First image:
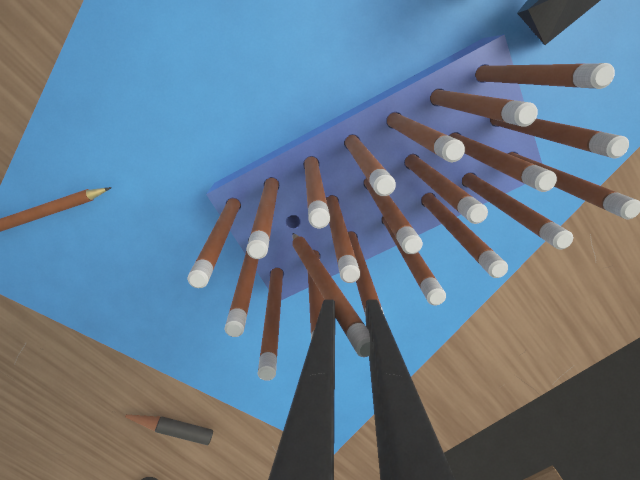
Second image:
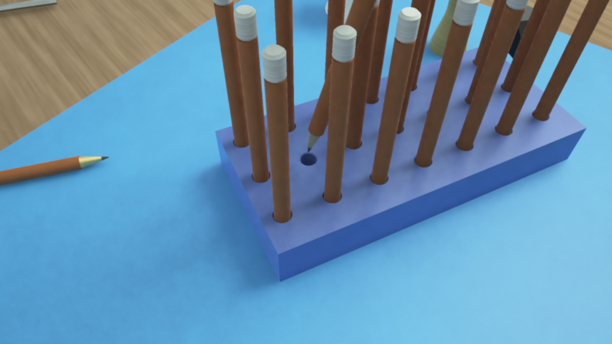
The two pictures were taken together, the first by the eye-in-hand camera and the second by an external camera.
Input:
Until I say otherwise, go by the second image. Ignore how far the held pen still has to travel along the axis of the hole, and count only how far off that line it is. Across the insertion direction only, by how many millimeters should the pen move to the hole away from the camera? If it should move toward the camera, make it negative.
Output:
+3.6 mm
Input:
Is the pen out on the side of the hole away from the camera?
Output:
No
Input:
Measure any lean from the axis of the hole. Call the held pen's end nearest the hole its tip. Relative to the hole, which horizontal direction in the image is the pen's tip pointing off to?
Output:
Left
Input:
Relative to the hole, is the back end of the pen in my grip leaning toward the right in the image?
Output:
Yes
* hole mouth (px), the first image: (293, 222)
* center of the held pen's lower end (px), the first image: (293, 233)
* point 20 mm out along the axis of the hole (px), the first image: (292, 234)
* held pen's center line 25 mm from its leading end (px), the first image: (303, 249)
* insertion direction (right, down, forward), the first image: [-0.04, -0.38, 0.92]
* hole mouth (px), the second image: (308, 158)
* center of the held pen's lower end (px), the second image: (308, 151)
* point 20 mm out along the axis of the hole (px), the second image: (308, 131)
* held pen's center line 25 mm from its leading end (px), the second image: (321, 115)
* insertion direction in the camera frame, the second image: [-0.01, 0.65, 0.76]
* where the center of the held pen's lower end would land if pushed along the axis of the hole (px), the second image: (308, 164)
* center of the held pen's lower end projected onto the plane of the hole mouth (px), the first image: (293, 227)
